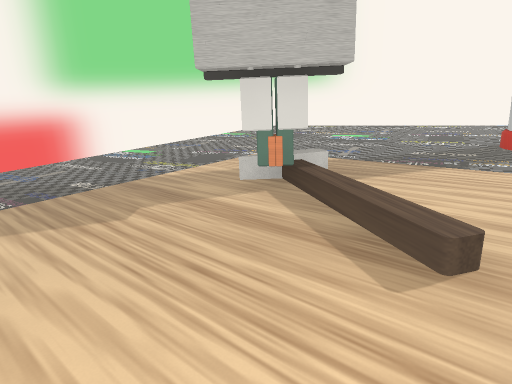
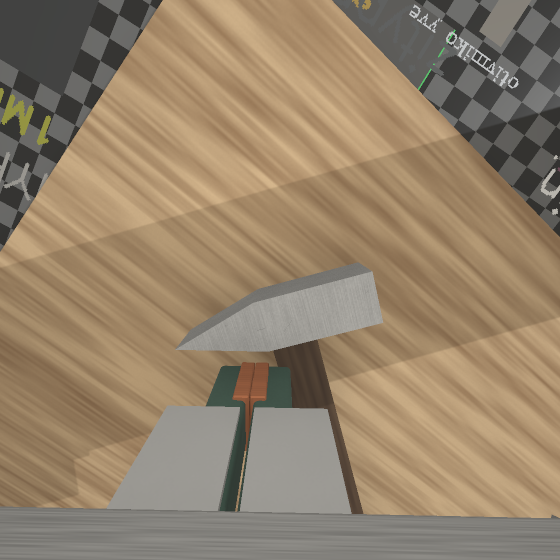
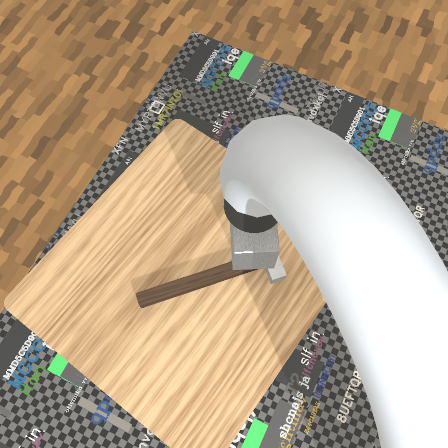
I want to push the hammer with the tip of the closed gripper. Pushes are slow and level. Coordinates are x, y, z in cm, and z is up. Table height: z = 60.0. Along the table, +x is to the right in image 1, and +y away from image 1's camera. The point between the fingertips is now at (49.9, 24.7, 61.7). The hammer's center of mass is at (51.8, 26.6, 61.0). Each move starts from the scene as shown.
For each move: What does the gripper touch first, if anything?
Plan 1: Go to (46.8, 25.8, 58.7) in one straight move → The hammer
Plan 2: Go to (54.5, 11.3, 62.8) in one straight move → Nothing
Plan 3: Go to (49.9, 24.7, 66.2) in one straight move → Nothing
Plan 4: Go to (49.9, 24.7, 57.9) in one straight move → The hammer
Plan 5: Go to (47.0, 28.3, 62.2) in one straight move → The hammer
